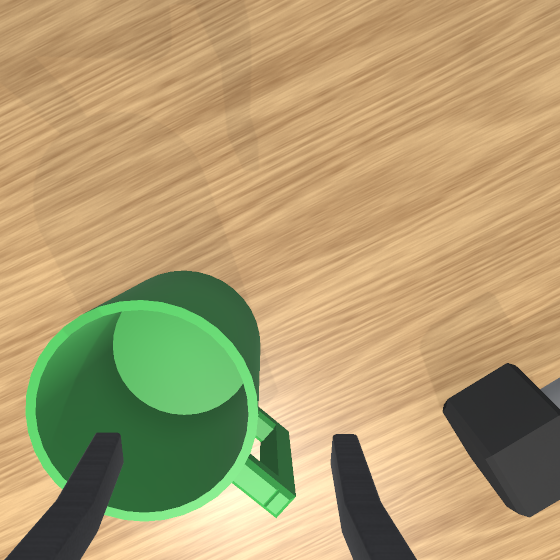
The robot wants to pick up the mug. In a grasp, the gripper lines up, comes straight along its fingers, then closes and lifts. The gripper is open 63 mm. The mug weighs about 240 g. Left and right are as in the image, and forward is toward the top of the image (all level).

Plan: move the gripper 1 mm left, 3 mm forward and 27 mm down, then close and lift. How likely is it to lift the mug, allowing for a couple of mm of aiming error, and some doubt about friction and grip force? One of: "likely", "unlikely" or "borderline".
borderline
